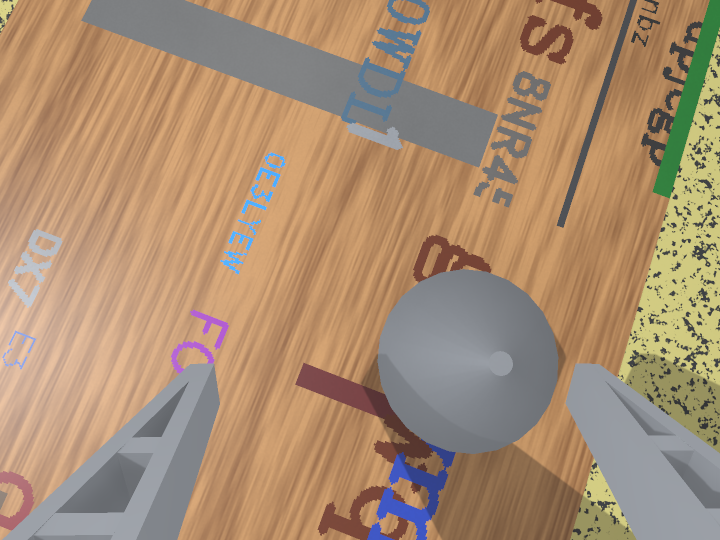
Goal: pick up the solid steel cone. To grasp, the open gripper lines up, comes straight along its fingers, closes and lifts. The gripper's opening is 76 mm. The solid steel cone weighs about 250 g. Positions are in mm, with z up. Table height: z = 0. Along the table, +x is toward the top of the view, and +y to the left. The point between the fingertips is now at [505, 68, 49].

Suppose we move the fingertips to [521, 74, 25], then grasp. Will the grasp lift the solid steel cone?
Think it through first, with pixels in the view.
Open fingertips: [221, 313] and [504, 313]
Their height above the table: 25 mm
Way in: a finger hits the solid steel cone at [514, 356].
Answer: No.

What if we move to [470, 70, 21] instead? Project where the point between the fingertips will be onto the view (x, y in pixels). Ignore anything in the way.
[378, 512]

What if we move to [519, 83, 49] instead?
[326, 319]

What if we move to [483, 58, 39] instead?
[435, 479]

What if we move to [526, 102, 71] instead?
[208, 270]
